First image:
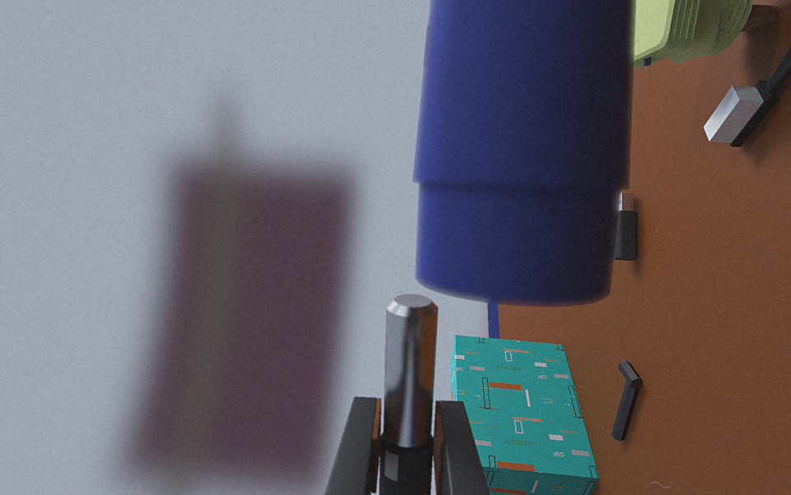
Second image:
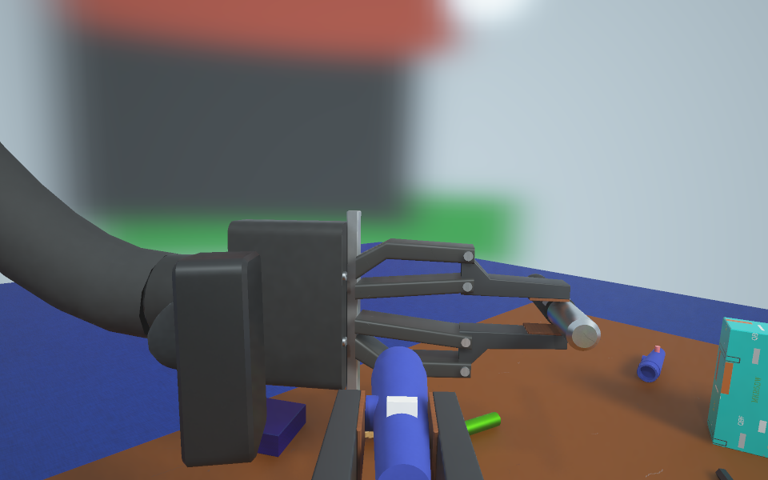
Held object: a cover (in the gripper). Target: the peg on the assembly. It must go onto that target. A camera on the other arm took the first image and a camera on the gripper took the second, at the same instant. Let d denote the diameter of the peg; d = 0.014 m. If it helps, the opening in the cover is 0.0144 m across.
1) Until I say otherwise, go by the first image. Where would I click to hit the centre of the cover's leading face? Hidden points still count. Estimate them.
x=508, y=283
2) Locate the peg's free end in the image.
x=412, y=300
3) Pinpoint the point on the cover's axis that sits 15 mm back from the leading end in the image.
x=519, y=131
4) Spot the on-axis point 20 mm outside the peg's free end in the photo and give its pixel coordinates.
x=415, y=227
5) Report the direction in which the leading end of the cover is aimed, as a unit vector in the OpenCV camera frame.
[-0.04, 0.99, 0.14]
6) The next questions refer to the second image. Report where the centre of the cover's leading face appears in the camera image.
x=398, y=369
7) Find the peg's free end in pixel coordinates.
x=584, y=336
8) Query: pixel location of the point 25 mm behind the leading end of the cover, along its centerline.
x=399, y=398
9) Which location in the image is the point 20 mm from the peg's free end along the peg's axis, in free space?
x=599, y=351
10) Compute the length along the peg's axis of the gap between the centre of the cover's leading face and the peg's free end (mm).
30
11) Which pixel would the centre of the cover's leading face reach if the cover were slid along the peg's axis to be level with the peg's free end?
x=406, y=345
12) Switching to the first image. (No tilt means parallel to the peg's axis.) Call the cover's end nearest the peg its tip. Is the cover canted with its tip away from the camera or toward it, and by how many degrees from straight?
Tip toward the camera, 7°
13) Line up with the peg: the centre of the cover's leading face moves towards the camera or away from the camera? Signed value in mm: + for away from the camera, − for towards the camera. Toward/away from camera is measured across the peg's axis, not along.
74
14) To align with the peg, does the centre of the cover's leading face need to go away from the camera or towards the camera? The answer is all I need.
Away
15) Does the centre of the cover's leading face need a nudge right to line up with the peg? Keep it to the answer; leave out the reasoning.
No
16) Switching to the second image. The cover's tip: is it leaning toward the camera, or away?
toward
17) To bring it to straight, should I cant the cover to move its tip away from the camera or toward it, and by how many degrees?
Tip away from the camera, 2°
